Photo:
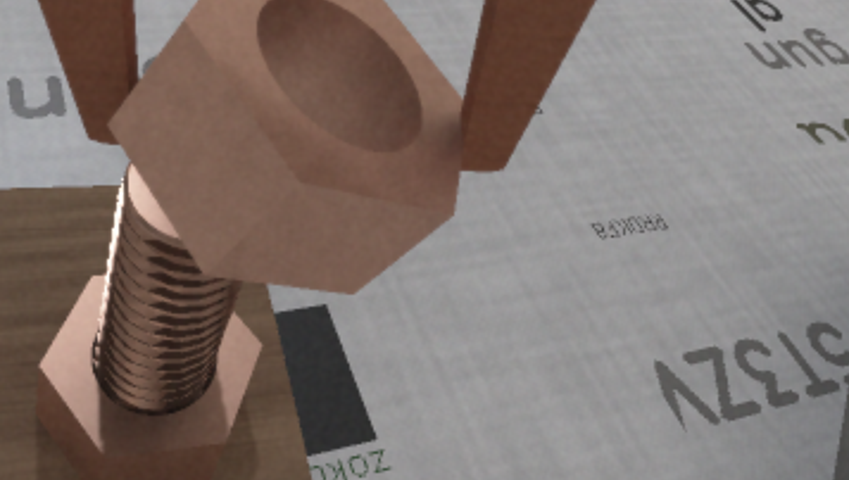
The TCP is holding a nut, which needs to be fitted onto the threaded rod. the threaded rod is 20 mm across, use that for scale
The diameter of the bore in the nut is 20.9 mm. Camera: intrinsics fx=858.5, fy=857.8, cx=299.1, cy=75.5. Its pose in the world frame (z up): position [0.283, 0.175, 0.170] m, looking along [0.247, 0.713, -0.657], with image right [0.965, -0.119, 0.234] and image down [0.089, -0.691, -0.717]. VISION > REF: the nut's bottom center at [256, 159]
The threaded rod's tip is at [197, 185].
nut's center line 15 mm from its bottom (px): [331, 80]
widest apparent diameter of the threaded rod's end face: 137 px
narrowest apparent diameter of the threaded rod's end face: 105 px
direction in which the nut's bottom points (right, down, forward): [-0.55, 0.61, 0.57]
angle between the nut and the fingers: 31 deg
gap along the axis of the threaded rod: 15.5 mm
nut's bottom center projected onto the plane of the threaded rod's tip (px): [232, 239]

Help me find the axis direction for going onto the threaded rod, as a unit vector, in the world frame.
[0.00, 0.00, -1.00]

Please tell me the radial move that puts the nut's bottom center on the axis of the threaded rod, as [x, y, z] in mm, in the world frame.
[-4.1, 8.5, 0.0]

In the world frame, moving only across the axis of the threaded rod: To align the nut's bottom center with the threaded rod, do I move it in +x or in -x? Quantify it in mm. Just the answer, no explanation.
-x, 4.1 mm

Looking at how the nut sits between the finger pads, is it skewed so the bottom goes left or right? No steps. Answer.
left

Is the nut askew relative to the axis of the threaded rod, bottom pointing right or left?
left

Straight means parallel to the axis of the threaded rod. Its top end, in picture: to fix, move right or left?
left

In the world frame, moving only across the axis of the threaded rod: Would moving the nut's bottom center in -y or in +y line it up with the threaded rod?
+y

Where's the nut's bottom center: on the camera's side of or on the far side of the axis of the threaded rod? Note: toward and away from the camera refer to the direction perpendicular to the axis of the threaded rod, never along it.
camera's side
